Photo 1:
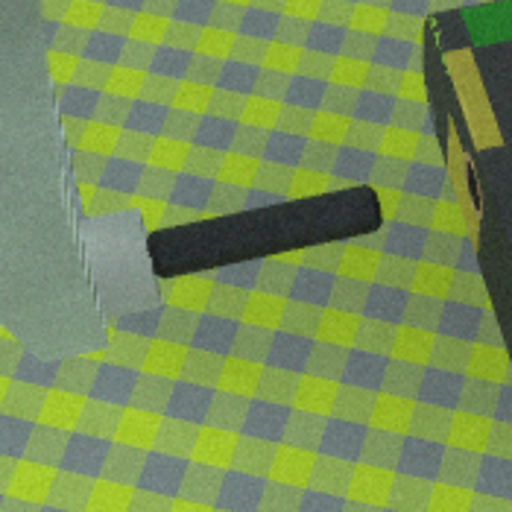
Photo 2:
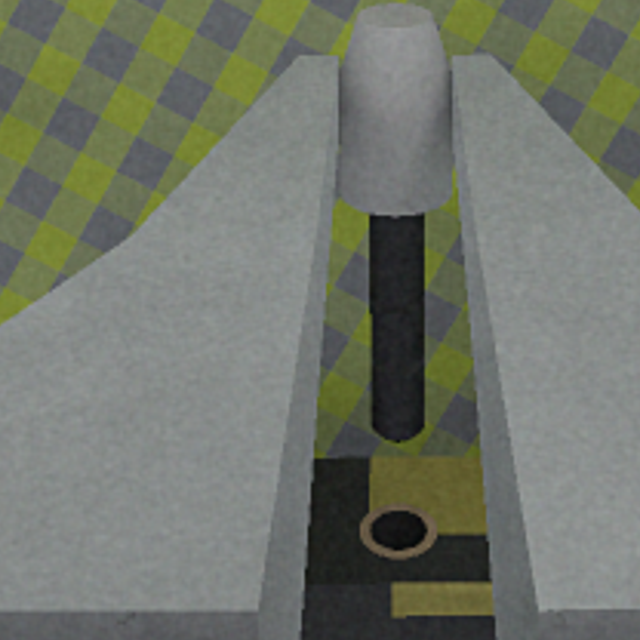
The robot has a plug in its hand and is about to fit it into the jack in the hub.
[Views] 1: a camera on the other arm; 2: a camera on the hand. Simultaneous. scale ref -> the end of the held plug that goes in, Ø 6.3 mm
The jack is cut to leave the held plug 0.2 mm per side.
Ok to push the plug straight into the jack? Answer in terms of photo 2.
Yes. It's lined up and straight, so slide it straight in.
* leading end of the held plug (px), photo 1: (378, 206)
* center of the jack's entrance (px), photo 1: (473, 185)
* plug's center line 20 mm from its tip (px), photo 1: (227, 239)
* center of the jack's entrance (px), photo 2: (398, 530)
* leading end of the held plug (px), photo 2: (398, 430)
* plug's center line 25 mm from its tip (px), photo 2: (396, 230)
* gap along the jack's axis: 12.9 mm
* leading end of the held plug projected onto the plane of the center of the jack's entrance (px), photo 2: (398, 530)
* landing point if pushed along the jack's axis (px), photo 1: (473, 185)
